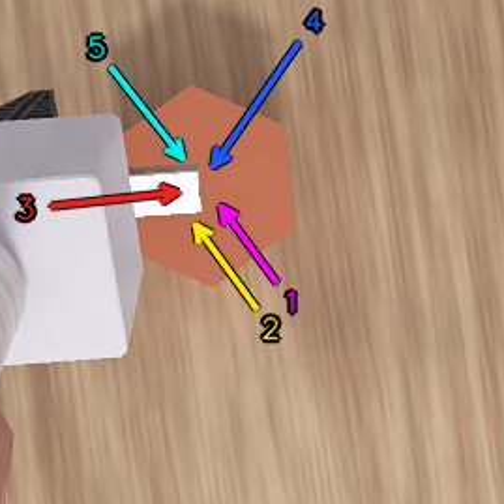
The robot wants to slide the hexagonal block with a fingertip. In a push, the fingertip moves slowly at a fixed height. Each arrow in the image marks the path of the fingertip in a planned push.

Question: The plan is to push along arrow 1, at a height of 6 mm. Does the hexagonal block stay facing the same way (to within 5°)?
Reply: Yes
